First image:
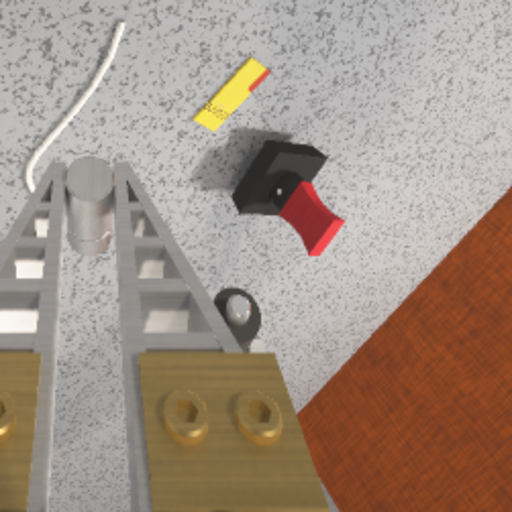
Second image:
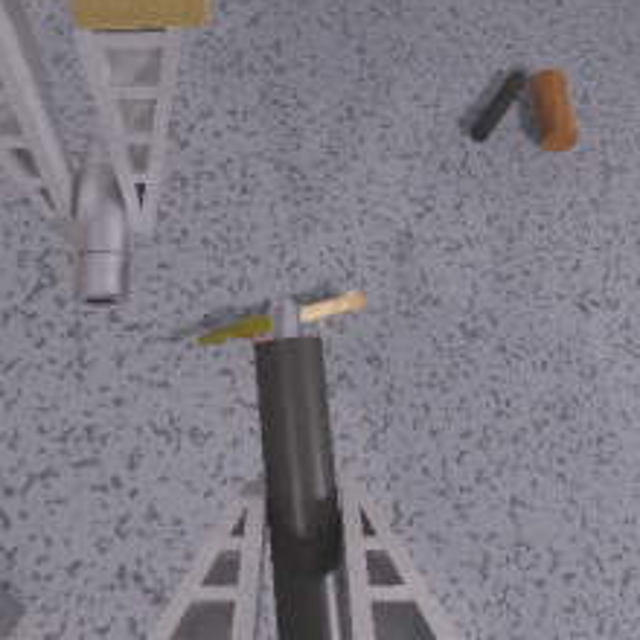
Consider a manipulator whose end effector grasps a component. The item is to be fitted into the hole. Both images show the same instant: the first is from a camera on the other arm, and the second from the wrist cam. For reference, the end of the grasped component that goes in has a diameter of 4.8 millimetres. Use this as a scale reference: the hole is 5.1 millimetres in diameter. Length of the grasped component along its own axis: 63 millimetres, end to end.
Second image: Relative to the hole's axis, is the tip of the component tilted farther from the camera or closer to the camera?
closer
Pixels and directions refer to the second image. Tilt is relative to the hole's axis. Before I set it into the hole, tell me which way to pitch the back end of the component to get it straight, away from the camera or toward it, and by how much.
Toward the camera by 3.9°
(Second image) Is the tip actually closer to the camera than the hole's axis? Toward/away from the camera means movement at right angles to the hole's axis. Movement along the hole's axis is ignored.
yes
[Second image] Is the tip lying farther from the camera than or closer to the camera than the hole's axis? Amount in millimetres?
closer, 17 mm
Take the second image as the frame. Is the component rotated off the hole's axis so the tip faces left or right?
left
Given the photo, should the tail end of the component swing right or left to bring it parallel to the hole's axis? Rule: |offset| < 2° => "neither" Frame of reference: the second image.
left
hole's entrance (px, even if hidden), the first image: (89, 234)
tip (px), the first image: (240, 305)
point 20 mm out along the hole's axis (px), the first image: (89, 273)
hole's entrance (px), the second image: (100, 301)
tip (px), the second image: (283, 300)
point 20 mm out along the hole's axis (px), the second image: (96, 421)
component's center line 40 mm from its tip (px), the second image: (309, 578)
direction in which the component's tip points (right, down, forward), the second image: [-0.10, -0.97, 0.22]
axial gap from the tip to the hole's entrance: 4 mm
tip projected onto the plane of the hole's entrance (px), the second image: (283, 275)
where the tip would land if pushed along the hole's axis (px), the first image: (243, 297)
